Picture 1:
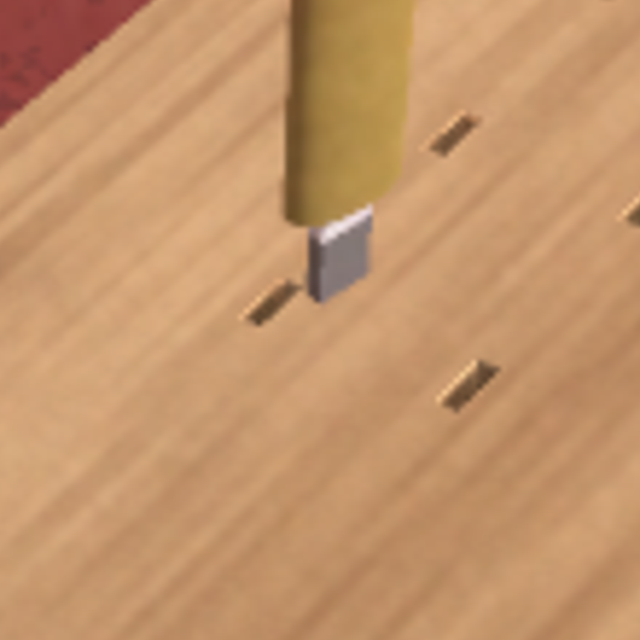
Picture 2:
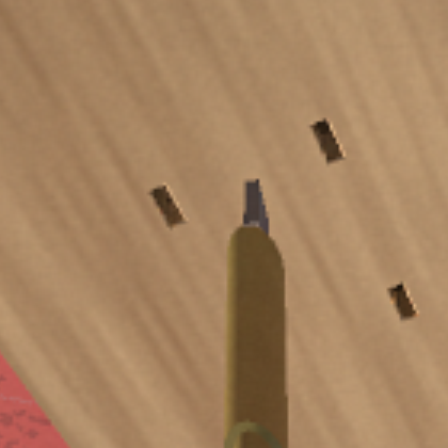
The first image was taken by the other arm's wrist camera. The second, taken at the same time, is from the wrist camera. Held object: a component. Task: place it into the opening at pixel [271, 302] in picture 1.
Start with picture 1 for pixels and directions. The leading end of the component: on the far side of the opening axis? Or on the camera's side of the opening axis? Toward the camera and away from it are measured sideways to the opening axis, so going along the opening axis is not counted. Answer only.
camera's side
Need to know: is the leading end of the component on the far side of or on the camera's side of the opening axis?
camera's side
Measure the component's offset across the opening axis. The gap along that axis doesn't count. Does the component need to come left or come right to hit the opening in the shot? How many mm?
Left, 4.1 mm
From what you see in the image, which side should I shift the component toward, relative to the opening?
The left
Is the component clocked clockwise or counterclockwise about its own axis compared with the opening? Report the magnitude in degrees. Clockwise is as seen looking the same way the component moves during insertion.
clockwise, 11 degrees
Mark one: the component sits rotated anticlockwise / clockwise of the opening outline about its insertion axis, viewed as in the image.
clockwise
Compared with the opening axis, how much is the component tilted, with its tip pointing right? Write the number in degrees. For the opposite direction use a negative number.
-6
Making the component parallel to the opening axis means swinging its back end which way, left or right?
left
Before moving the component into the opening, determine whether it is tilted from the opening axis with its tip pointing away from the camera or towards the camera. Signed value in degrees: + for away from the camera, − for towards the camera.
5
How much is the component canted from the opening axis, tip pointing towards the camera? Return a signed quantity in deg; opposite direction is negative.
-5
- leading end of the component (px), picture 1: (336, 285)
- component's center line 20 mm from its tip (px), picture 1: (350, 40)
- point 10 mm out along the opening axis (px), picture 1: (258, 184)
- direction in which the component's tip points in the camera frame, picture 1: [0.14, 0.67, 0.73]
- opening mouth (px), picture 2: (327, 141)
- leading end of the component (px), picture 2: (256, 198)
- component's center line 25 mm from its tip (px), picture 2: (256, 421)
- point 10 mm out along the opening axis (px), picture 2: (346, 213)
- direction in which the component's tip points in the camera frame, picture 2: [0.00, -0.72, 0.69]
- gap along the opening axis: 5.7 mm
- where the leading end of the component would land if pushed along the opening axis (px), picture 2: (248, 158)
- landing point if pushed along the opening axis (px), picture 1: (342, 352)
